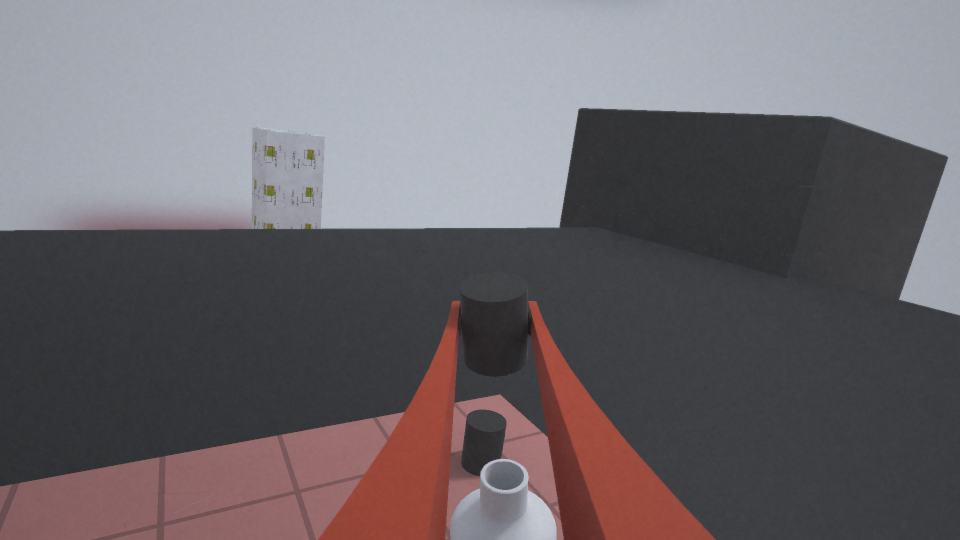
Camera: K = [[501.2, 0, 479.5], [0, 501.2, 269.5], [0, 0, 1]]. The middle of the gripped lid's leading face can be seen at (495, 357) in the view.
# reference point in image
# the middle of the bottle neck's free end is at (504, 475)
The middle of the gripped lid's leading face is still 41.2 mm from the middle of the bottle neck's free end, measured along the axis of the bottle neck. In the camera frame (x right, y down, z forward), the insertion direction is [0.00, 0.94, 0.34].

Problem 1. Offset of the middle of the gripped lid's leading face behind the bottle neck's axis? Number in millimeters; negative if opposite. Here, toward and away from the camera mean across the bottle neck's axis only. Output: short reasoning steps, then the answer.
Leading end at (495, 357), bottle neck at (504, 475)
Gap along the axis ≈ 41.2 mm
Pushed straight on, it lands at (494, 453)
Its miss has a component of 20.7 px away from the viewer
Scale that way ≈ 1.92 px/mm
Offset = 20.7 / 1.92 = 10.8 mm
So: 10.8

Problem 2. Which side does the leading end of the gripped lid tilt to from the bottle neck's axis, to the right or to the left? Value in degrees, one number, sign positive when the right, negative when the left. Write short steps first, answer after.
Leading end at (495, 357)
20 mm back along its center line: (494, 307)
If it were straight, that would be at (496, 305)
The difference has a component of 1.8 px to the left
At about 2.99 px/mm, that's 1.8 / 2.99 = 0.6 mm
Its rear end leans asin(0.6 / 20) = 2° that way, so its leading end points to the right
So: 2

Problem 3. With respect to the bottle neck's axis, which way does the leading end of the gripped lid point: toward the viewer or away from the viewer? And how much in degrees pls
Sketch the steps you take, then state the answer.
If it were straight, the gripped lid would be seen about 60° from end-on
It's seen about 56° from end-on
Its rear end leans 60 - 56 = 4° toward the viewer, so its leading end points away from the viewer
So: 4° away
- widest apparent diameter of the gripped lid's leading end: 64 px
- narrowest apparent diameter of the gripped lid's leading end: 36 px
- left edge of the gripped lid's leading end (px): (463, 358)
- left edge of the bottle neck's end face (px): (480, 474)
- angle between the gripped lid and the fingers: 86°
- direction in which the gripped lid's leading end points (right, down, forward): [0.03, 0.91, 0.41]
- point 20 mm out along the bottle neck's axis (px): (505, 428)
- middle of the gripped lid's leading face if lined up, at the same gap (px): (506, 374)
